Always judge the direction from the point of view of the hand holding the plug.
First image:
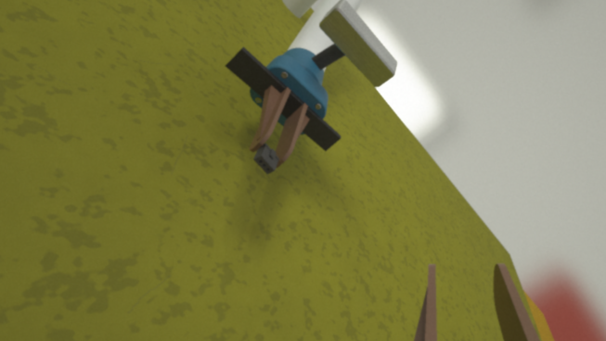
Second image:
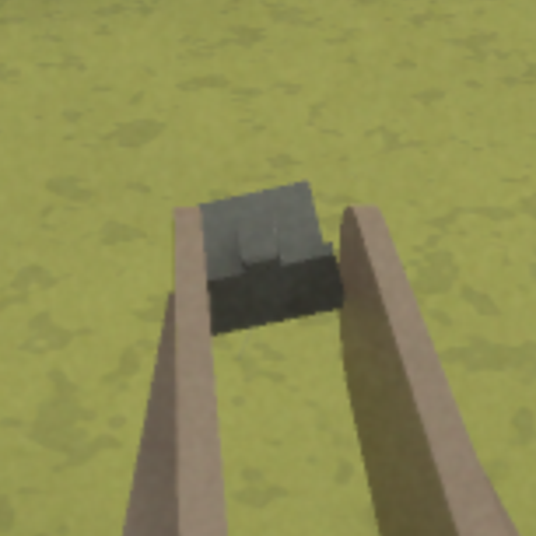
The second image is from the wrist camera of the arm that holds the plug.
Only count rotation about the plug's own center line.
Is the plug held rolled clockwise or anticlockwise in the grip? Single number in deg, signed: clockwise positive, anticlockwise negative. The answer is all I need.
-14
